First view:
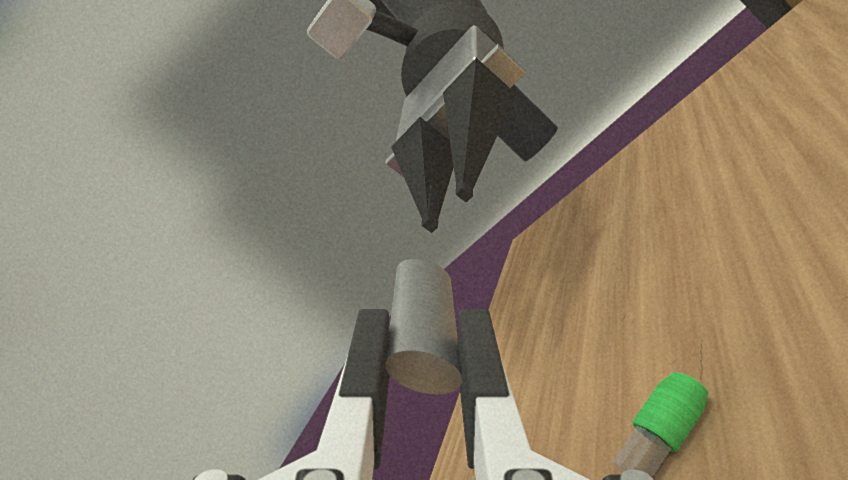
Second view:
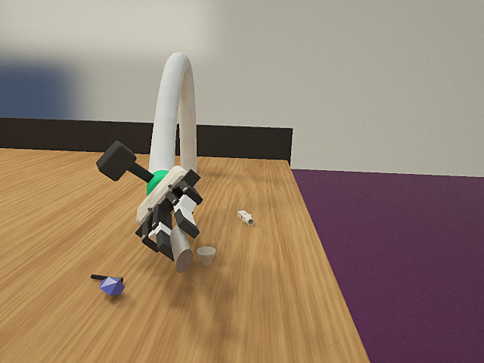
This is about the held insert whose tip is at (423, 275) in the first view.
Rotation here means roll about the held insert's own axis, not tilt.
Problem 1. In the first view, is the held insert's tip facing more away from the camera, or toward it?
away

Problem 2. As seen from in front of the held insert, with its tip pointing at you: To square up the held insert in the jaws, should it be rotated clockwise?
yes
